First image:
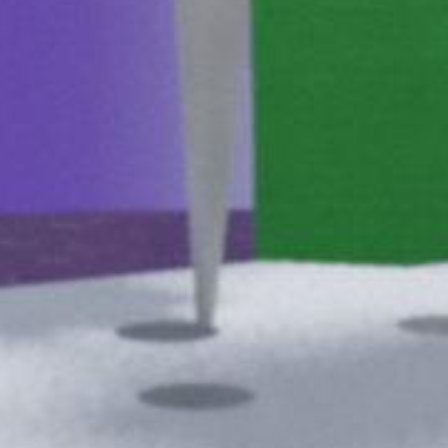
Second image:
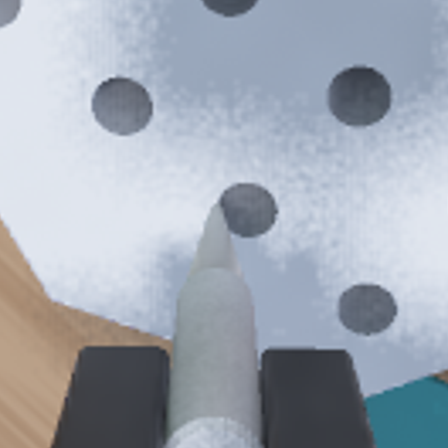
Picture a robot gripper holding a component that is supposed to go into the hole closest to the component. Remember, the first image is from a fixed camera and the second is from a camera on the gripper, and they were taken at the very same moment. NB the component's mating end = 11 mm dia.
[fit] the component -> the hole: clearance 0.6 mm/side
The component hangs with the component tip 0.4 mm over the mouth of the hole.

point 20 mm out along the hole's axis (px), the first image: (163, 161)
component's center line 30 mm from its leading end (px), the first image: (210, 78)
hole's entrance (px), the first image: (166, 331)
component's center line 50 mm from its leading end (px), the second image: (215, 292)

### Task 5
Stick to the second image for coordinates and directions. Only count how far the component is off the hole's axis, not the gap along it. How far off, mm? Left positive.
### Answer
6 mm

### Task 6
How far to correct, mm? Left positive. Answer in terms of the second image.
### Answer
-6 mm
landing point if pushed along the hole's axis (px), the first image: (205, 324)

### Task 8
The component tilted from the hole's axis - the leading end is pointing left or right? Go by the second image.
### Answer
left

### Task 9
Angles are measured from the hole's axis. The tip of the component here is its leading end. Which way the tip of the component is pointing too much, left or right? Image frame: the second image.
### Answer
It points too much to the left.
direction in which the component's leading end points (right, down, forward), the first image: [0.01, 0.96, 0.27]
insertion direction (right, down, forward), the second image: [0.14, -0.41, 0.90]
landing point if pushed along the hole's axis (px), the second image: (216, 207)
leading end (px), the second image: (216, 208)
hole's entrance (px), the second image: (247, 210)
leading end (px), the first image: (205, 321)
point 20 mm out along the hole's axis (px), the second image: (237, 255)

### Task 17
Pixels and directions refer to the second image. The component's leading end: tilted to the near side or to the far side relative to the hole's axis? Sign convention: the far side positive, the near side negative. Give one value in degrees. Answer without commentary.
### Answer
10

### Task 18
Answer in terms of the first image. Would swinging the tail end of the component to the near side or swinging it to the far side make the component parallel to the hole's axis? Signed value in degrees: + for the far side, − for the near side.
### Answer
11

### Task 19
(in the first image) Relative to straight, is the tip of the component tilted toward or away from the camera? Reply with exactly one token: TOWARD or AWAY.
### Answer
AWAY
